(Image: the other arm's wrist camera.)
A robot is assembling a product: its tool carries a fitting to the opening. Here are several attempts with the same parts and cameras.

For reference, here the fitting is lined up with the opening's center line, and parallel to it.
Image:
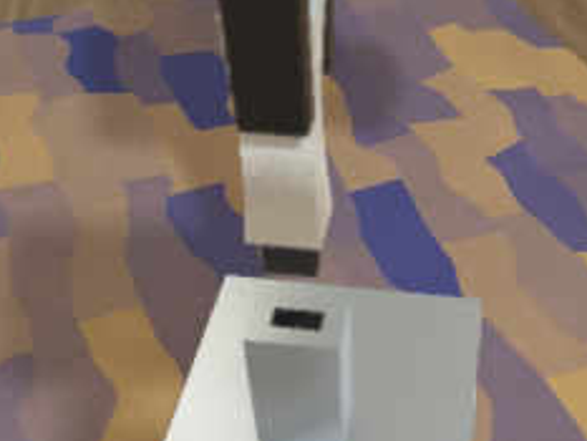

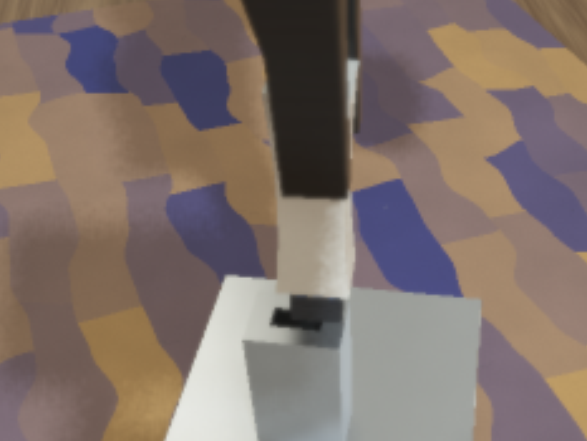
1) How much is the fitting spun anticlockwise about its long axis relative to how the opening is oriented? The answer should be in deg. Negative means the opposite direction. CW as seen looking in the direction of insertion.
3

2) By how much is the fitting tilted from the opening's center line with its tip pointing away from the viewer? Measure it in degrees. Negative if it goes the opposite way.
-1

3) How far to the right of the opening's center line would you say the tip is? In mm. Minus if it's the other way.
4.4

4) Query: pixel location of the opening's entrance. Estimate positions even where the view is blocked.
(297, 319)

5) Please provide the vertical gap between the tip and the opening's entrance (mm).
2.2 mm

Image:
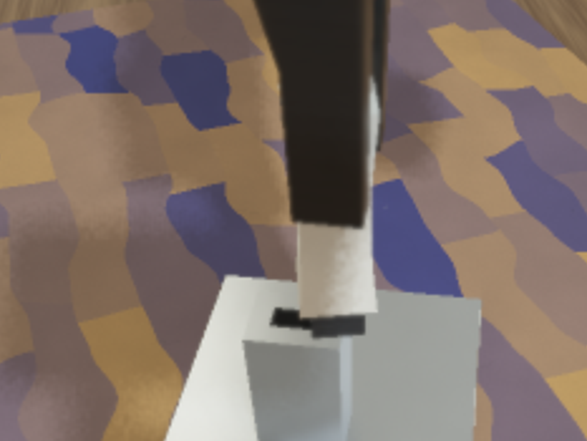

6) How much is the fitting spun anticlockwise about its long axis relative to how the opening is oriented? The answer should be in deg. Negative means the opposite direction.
14

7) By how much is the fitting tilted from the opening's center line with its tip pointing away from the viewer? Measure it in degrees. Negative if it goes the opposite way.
3

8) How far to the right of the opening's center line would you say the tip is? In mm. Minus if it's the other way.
8.2

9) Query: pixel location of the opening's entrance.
(297, 319)

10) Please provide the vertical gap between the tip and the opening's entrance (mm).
6.5 mm
